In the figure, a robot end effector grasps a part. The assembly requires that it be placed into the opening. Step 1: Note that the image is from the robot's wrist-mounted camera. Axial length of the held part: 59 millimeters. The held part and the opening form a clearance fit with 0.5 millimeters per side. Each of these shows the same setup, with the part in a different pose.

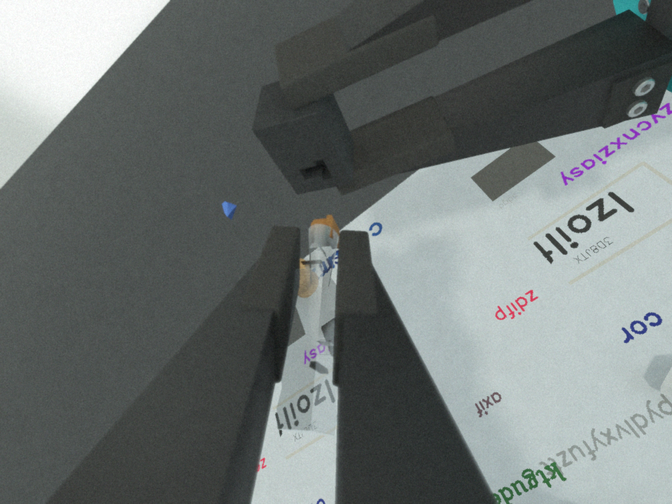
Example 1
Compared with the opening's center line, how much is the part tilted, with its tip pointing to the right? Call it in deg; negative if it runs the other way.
0
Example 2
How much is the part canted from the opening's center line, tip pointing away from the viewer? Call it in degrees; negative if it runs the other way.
-3
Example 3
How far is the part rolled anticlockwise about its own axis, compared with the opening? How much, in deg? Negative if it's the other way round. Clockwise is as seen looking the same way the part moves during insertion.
-4
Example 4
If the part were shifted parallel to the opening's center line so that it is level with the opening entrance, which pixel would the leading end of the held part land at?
(327, 192)
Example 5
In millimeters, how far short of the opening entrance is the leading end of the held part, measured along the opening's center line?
11.3 mm

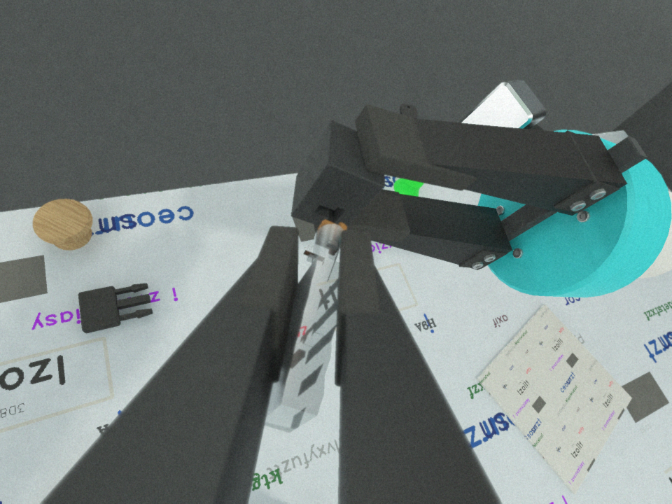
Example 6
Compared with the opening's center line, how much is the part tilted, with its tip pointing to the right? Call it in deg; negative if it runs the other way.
7
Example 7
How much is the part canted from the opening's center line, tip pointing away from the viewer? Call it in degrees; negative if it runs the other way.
7
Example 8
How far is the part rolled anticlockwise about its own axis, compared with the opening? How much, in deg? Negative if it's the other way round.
4
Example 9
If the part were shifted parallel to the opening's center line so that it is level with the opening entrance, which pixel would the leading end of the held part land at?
(333, 206)
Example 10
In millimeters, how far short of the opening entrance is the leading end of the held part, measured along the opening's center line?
7.7 mm
